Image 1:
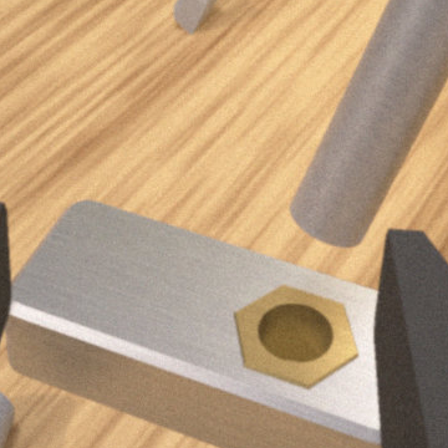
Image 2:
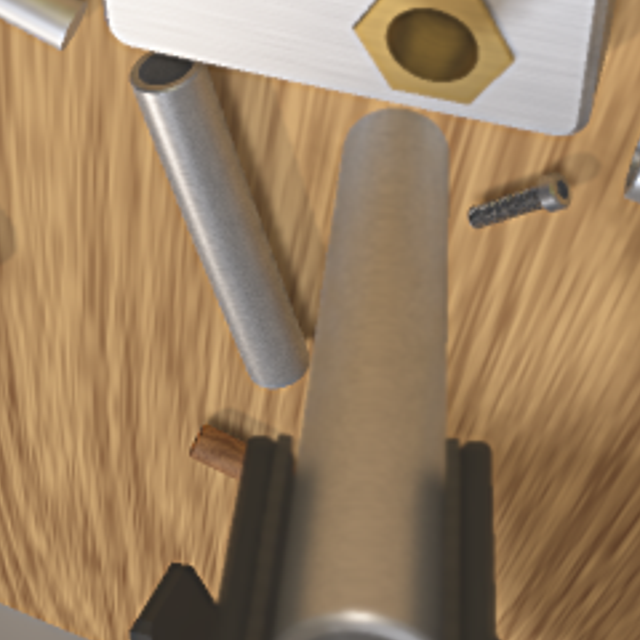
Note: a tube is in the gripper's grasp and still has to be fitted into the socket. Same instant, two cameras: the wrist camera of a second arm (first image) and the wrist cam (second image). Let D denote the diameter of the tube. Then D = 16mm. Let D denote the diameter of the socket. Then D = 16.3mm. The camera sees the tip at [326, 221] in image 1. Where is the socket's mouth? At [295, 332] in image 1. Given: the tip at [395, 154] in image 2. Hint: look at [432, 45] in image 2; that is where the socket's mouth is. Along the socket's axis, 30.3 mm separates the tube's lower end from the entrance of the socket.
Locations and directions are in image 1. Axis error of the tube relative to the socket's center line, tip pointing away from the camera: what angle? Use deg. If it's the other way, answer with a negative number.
-13

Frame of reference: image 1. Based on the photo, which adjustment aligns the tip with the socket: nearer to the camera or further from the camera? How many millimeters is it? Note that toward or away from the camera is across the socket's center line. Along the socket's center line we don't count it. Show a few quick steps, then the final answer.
Image 1: tip at [326, 221], socket at [295, 332]
Image 2: tip at [395, 154], socket at [432, 45]
Let g be the gap along the axis, d the offset away from image 1's camera, and s the offset to the right in image 1
s ≈ 3.1 mm
In image 1 it looks 22.3 mm out along the axis: 0.65 g + 0.76 d - 0.01 s = 22.3
In image 2 it looks 17.2 mm out along the axis: 0.68 g - 0.66 d - 0.33 s = 17.2
Solving: g = 30.2 mm, d = 3.5 mm
Answer: nearer, 3.5 mm

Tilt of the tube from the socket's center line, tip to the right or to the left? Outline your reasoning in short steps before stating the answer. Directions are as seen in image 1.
Tip at [326, 221]
30 mm back along its center line: [389, 96]
If it were straight, that would be at [344, 103]
The difference has a component of 44.6 px to the right
At about 5.46 px/mm, that's 44.6 / 5.46 = 8.2 mm
Its tail end leans asin(8.2 / 30) = 16° that way, so its tip points to the left
Answer: left
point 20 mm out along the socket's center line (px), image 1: [304, 267]
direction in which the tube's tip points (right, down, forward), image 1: [-0.36, 0.82, 0.45]
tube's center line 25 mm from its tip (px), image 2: [388, 247]
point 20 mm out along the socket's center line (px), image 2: [399, 125]
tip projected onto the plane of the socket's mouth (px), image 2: [446, 30]
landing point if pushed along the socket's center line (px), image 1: [311, 322]

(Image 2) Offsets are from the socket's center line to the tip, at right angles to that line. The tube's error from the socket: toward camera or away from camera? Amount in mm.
Toward camera, 4.5 mm.

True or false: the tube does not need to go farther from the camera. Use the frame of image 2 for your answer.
False
